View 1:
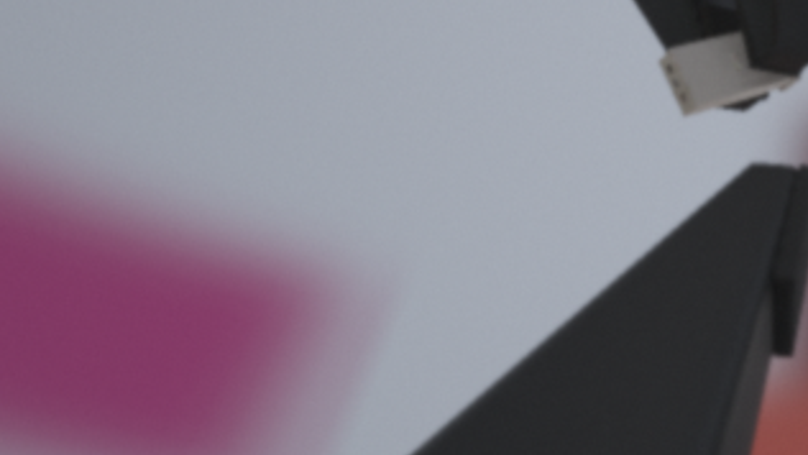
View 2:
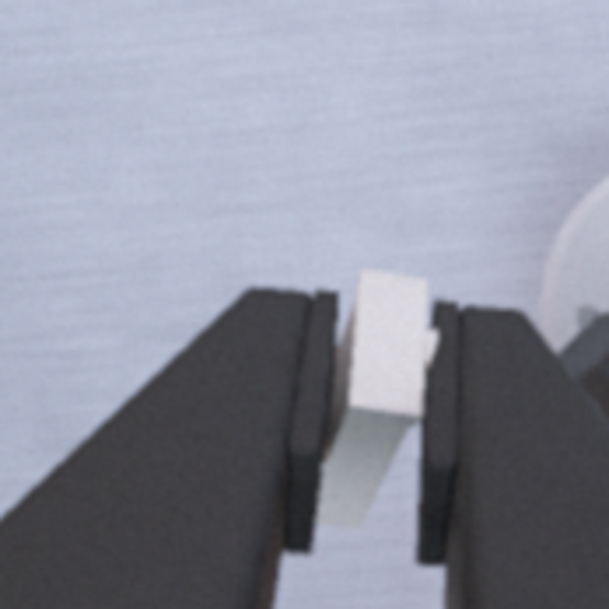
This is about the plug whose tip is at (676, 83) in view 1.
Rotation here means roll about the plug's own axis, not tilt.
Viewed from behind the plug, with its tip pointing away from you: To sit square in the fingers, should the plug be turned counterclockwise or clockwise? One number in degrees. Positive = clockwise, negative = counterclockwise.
1
